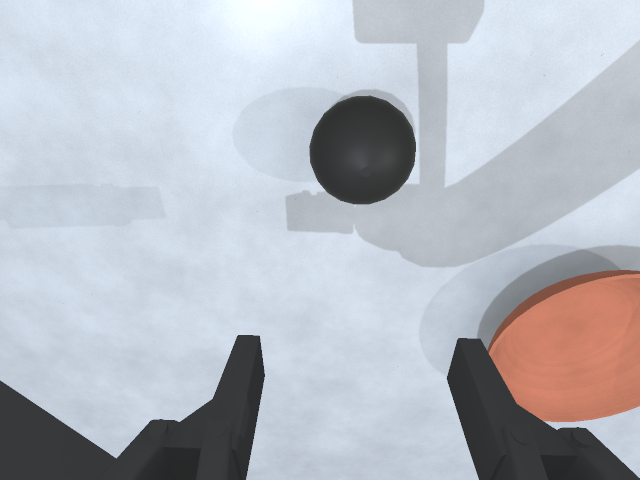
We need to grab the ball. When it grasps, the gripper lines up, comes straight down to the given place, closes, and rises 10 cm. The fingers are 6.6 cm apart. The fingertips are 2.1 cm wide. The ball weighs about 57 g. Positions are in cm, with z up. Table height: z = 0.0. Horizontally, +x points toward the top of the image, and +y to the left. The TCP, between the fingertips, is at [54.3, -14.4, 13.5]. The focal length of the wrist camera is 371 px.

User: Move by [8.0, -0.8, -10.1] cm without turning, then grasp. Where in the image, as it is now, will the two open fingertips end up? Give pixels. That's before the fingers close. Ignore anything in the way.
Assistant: [299, 68] and [442, 68]

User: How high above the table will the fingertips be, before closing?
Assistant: 3.4 cm

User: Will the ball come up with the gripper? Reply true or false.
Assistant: false

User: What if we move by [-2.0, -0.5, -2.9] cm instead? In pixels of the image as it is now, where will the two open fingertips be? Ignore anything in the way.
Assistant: [287, 335] and [436, 337]
